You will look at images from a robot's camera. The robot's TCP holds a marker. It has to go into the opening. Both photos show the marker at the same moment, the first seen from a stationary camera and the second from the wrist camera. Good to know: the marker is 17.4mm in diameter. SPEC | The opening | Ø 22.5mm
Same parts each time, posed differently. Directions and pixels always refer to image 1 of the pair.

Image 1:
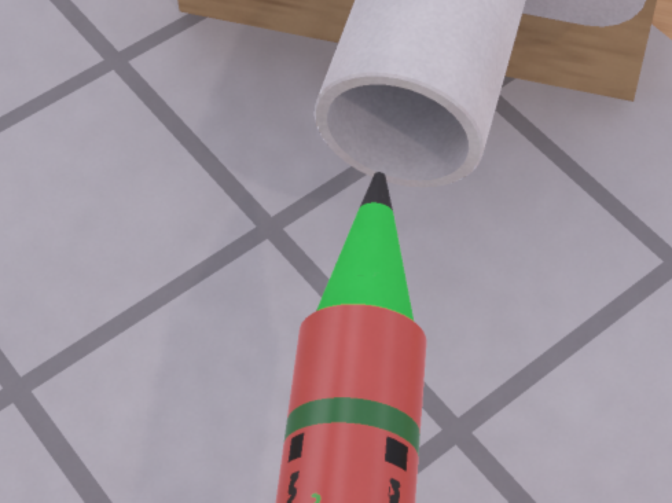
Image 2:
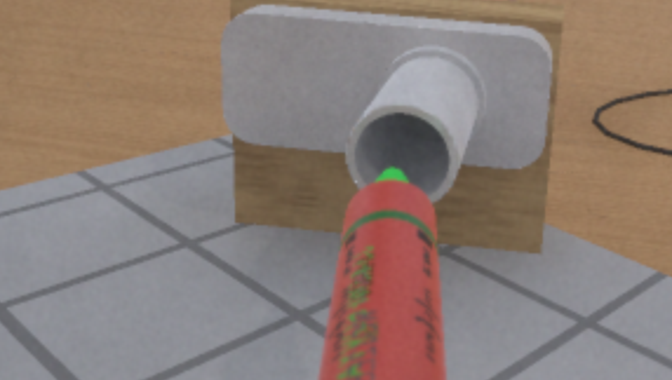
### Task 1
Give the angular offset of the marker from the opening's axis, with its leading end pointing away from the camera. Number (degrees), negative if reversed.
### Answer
+2.3
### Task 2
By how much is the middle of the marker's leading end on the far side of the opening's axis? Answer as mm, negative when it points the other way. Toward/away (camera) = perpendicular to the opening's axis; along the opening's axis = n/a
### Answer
-1.4
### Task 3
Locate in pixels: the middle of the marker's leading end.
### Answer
(379, 175)
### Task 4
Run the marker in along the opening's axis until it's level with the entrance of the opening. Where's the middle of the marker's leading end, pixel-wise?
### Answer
(395, 127)
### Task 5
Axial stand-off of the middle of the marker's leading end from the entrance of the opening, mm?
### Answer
9.4 mm

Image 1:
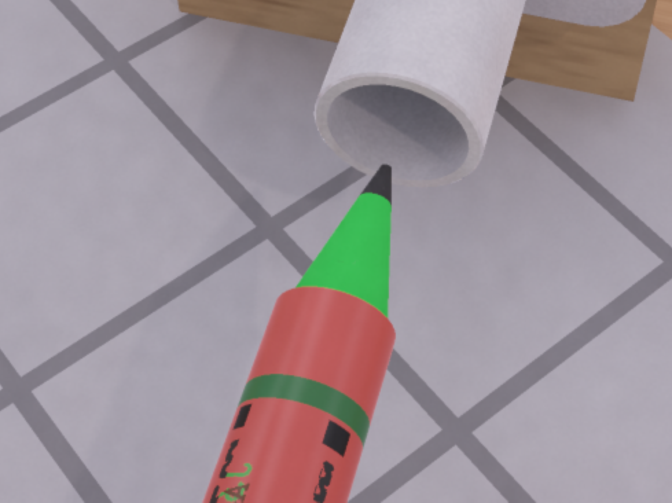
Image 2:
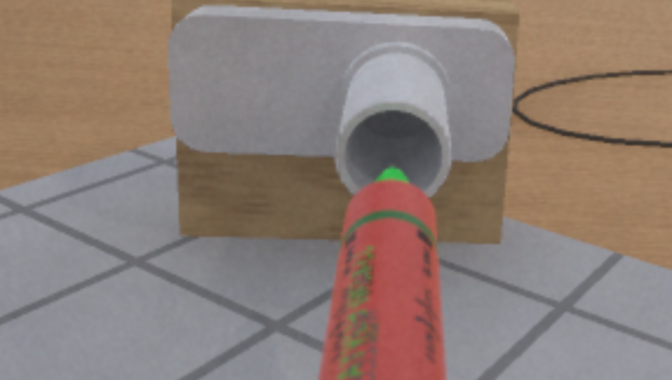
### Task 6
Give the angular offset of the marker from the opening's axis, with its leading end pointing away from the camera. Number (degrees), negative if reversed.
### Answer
0.0
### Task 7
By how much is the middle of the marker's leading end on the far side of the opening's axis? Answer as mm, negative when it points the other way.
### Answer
0.0
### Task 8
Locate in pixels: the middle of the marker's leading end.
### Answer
(386, 167)
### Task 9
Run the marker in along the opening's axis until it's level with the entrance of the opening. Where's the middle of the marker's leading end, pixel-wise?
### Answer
(397, 134)
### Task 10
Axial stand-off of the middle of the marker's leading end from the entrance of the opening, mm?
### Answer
6.6 mm
